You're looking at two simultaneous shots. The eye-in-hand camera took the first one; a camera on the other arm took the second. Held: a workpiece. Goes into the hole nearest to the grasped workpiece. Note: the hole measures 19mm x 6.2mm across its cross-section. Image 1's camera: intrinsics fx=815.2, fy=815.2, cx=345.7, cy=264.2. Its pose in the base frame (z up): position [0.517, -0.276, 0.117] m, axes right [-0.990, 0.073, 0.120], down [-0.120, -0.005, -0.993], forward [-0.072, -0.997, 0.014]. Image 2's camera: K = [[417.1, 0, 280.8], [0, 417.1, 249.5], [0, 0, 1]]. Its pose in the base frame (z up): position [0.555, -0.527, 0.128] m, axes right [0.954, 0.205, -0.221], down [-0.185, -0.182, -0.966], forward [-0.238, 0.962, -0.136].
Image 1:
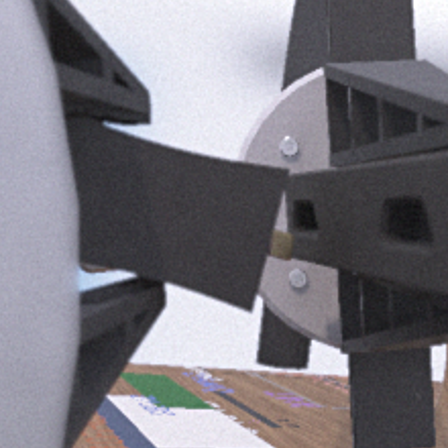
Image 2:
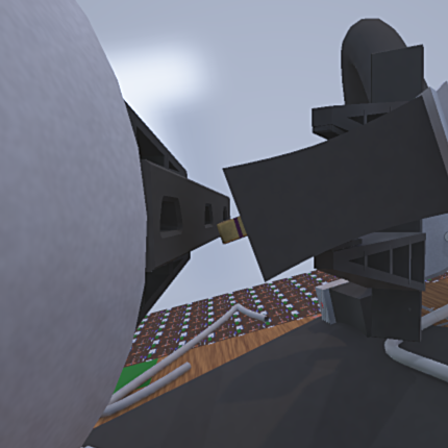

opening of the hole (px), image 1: [303, 218]
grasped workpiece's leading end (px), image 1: [282, 246]
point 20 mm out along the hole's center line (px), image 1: [208, 225]
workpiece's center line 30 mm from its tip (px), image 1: [123, 203]
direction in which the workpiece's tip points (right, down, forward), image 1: [0.91, 0.24, 0.33]
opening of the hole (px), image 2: [172, 216]
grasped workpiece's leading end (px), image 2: [222, 233]
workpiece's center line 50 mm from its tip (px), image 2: [413, 162]
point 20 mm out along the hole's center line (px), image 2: [268, 214]
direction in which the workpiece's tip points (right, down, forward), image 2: [-0.94, 0.35, -0.01]
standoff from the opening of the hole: 8.7 mm
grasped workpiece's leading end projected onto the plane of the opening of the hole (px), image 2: [187, 233]
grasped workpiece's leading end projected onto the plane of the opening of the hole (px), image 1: [326, 242]
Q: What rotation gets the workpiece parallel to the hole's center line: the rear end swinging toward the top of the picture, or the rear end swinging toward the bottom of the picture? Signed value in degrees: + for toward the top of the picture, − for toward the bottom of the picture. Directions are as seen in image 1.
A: -19
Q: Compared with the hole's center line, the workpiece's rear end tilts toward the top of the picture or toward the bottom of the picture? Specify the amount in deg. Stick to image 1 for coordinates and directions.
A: up, 19°
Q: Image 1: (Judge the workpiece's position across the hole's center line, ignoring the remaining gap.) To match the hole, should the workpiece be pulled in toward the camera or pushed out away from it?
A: Pushed out
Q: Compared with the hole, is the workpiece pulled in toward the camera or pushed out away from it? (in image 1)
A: Pulled in
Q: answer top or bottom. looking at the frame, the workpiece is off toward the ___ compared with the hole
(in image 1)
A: bottom
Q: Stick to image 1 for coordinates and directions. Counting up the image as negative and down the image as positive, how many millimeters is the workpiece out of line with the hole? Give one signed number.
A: +5.2 mm
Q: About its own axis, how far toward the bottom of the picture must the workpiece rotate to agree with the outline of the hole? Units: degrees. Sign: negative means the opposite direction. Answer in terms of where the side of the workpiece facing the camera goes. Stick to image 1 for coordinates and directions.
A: 0
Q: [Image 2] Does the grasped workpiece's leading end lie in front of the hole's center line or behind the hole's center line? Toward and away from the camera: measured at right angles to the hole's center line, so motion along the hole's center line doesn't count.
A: behind
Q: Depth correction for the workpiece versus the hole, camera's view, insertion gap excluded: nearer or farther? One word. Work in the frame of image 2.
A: nearer
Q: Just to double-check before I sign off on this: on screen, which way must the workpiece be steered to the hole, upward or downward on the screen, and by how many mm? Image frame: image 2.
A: Upward, 4.0 mm
